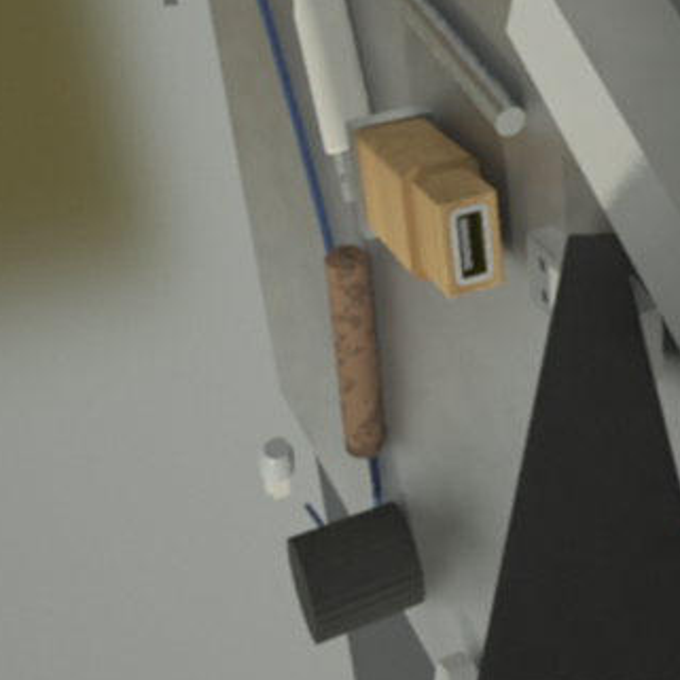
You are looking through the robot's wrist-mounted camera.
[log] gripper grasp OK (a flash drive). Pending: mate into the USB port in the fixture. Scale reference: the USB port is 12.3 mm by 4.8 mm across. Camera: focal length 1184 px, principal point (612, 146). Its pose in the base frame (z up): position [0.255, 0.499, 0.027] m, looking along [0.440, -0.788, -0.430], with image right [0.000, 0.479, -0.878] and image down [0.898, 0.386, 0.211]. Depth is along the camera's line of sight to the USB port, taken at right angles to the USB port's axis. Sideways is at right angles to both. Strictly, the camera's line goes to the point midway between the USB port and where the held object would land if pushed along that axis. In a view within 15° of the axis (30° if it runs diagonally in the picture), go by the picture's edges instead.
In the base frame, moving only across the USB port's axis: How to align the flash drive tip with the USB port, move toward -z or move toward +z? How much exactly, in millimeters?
+z, 2.0 mm
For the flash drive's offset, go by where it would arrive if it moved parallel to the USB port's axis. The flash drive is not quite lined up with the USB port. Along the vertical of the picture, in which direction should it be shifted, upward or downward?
Downward
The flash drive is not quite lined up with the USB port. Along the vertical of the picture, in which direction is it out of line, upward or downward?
Upward
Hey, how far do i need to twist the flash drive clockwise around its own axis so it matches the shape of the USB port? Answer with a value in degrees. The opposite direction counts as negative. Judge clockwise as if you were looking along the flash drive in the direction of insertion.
0
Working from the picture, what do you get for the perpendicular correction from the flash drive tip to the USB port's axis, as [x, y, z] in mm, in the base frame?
[6.4, 0.6, 2.0]
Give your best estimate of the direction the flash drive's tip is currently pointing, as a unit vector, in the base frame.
[0.09, -1.00, 0.00]
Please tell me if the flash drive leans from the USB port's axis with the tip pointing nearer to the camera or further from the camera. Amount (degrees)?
0 degrees
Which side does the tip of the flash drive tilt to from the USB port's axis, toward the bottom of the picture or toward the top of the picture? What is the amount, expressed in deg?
0 degrees
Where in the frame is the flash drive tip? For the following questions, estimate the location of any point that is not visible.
(540, 262)
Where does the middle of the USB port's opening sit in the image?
(471, 244)
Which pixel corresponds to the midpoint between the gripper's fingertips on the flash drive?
(594, 304)
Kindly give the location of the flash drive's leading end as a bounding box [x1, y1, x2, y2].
[524, 224, 556, 300]
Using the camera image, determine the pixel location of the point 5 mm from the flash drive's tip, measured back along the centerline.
(554, 275)
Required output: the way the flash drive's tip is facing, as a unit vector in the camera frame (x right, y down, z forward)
[-0.48, -0.30, 0.82]
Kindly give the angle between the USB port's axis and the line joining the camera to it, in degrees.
32 degrees
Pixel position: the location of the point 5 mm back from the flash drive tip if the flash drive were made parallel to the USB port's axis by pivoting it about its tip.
(554, 275)
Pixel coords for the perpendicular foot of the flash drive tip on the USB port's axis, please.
(532, 302)
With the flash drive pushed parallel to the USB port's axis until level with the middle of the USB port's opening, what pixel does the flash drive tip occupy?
(479, 208)
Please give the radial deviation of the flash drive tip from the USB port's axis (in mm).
6.7 mm
